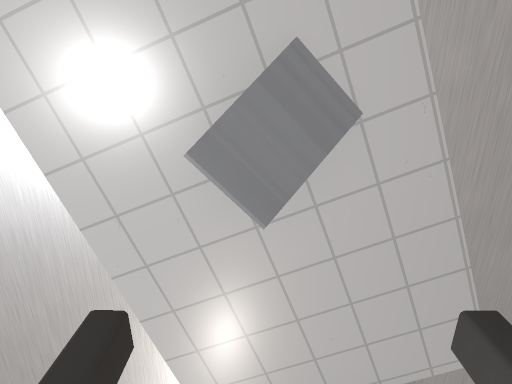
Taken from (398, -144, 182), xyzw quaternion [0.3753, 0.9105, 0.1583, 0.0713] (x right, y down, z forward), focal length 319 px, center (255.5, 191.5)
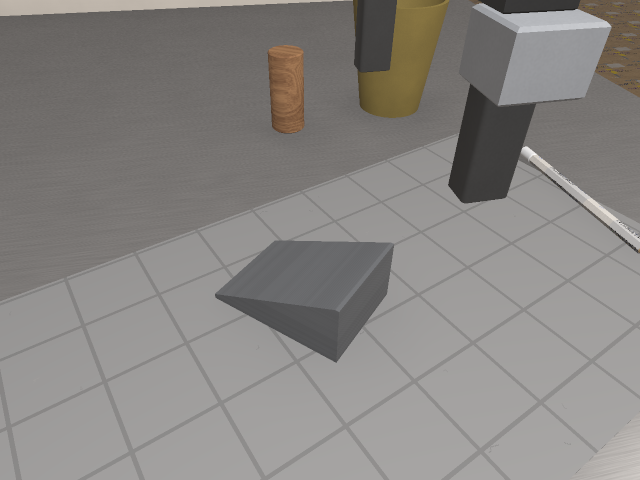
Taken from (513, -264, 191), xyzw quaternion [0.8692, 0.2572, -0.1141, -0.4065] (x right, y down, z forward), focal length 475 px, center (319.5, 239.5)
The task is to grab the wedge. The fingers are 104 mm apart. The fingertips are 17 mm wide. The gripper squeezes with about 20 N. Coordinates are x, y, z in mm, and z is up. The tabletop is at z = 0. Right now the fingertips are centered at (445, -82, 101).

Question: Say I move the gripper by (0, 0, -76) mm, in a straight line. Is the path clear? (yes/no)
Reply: yes

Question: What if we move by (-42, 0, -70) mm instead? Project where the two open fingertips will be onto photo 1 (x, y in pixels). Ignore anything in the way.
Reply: (235, 178) and (445, 177)

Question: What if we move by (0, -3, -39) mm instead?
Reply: (160, 259) and (399, 259)
